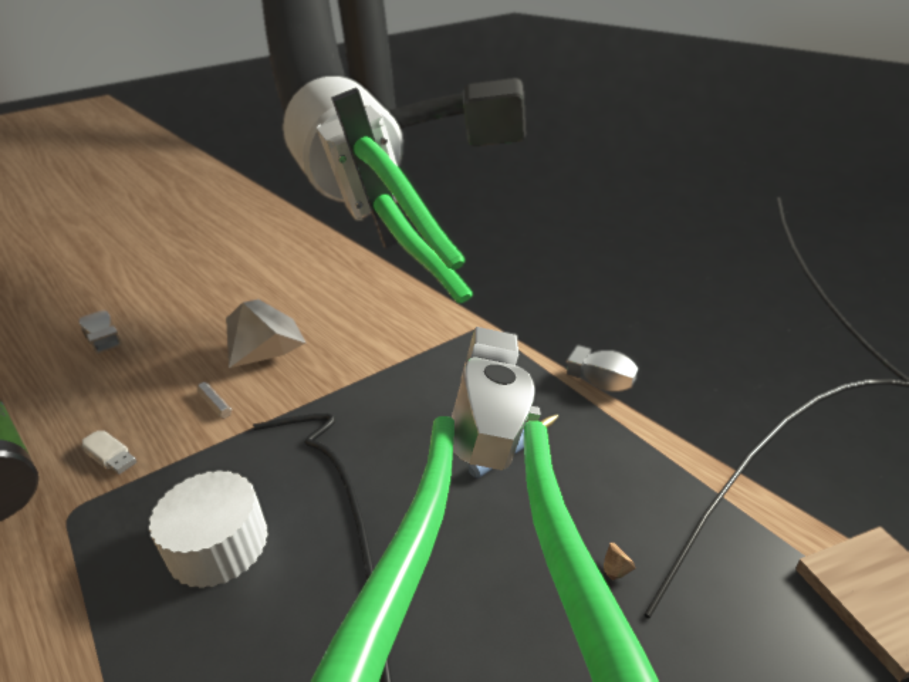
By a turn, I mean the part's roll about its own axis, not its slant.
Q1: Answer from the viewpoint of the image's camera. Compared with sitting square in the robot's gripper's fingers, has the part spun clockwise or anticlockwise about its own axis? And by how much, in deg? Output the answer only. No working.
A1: 11 degrees clockwise
